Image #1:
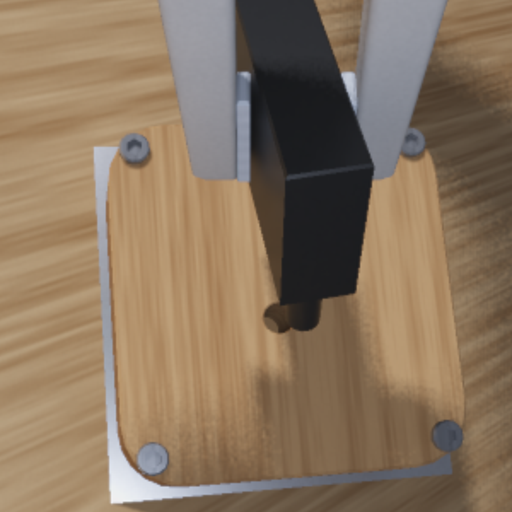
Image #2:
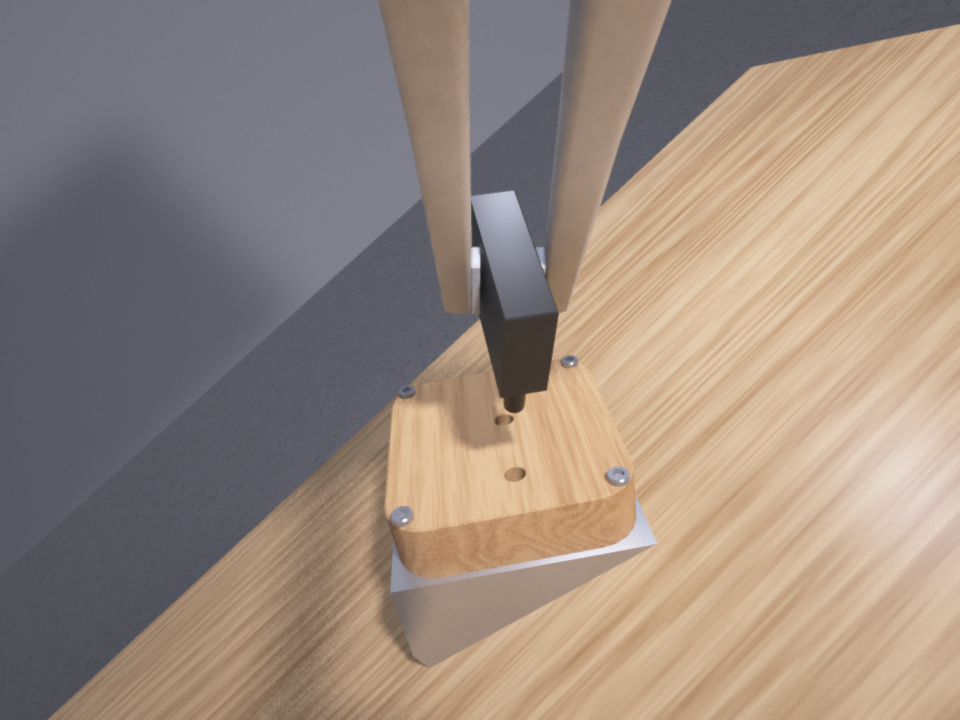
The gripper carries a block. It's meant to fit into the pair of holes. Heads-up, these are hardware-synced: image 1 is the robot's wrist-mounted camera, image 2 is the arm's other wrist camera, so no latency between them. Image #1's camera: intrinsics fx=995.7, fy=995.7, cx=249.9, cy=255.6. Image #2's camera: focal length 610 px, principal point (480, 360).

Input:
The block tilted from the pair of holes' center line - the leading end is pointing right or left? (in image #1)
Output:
right

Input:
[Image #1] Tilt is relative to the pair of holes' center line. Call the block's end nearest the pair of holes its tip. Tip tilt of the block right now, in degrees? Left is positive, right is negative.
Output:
-9°

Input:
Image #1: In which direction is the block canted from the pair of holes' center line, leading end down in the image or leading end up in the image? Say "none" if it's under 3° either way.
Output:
down

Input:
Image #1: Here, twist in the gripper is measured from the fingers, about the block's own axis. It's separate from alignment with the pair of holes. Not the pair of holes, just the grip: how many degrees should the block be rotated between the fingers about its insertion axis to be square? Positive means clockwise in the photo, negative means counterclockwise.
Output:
11°

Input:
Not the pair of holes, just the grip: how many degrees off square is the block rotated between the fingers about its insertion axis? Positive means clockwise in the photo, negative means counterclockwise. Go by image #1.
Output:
-11°

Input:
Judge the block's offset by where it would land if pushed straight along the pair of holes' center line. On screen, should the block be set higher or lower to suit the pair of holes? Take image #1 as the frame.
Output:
higher

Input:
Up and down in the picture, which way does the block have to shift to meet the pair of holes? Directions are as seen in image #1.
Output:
Up

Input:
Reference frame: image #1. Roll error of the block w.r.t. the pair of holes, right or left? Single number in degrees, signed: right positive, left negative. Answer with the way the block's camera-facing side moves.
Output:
4

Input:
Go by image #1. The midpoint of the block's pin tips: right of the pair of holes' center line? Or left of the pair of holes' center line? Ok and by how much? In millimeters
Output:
left, 2.0 mm
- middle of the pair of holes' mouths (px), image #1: (273, 253)
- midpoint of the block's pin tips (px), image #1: (286, 257)
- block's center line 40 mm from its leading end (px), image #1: (294, 91)
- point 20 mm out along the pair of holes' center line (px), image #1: (293, 227)
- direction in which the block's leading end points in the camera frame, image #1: [0.00, 0.60, 0.80]
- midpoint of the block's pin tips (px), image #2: (503, 367)
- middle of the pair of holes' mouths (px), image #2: (508, 444)
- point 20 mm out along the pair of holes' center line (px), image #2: (498, 388)
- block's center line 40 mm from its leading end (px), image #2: (509, 266)
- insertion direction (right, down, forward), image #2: [0.17, 0.85, 0.50]
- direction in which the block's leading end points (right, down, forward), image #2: [0.00, 0.60, 0.80]
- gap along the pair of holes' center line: 22.7 mm
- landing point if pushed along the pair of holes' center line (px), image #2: (514, 430)
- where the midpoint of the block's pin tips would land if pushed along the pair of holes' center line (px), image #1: (263, 284)

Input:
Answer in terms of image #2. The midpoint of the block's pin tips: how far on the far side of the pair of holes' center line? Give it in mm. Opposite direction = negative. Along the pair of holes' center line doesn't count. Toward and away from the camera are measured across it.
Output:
6.2

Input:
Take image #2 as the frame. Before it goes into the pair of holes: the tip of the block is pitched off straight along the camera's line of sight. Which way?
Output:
Away from the lens

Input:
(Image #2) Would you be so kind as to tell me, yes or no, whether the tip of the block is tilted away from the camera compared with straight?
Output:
Yes
